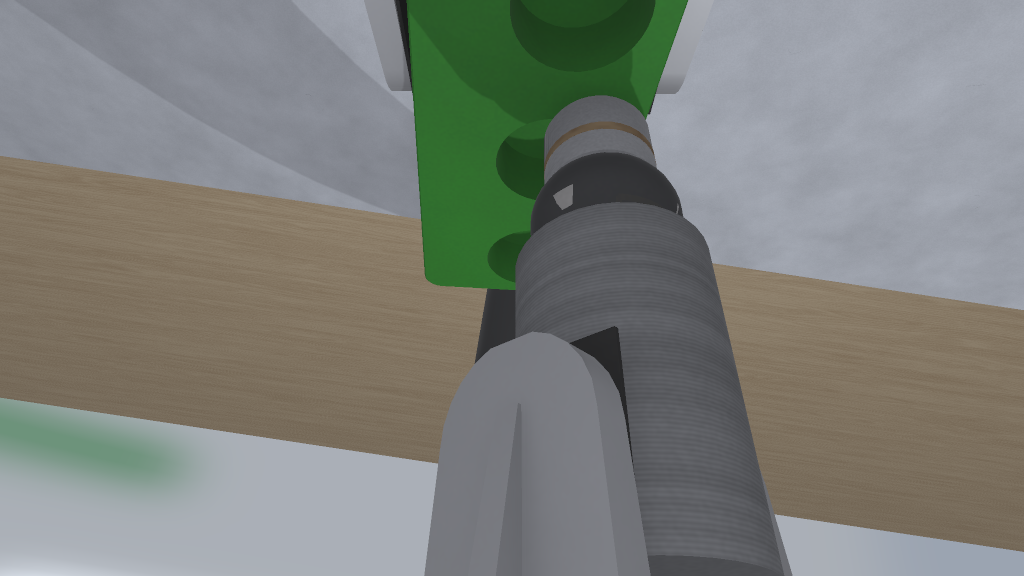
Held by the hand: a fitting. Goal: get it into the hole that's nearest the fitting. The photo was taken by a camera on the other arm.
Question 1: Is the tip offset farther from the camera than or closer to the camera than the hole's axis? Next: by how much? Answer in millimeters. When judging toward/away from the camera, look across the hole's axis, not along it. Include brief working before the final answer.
Tip at [595, 139], hole at [551, 163]
Gap along the axis ≈ 1.8 mm
Pushed straight in, it lands at [595, 133]
Its miss has a component of 25.3 px closer to the camera
Scale that way ≈ 3.66 px/mm
Offset = 25.3 / 3.66 = 6.9 mm
Final answer: 6.9 mm closer
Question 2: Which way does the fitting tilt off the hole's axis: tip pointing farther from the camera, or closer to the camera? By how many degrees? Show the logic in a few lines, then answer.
Tip at [595, 139]
30 mm back along its center line: [608, 250]
If it were straight, that would be at [608, 261]
The difference has a component of 10.0 px closer to the camera
At about 3.58 px/mm, that's 10.0 / 3.58 = 2.8 mm
Its rear end leans asin(2.8 / 30) = 5° that way, so its tip points farther from the camera
Final answer: 5° farther
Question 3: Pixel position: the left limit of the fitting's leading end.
[546, 144]
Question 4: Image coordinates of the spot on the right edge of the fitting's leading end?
[645, 134]
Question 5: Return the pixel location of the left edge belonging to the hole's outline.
[496, 168]
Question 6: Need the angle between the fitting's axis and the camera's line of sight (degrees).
37
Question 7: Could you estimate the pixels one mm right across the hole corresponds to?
4.7
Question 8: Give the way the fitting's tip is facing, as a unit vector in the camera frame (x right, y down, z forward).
[0.02, -0.78, 0.63]
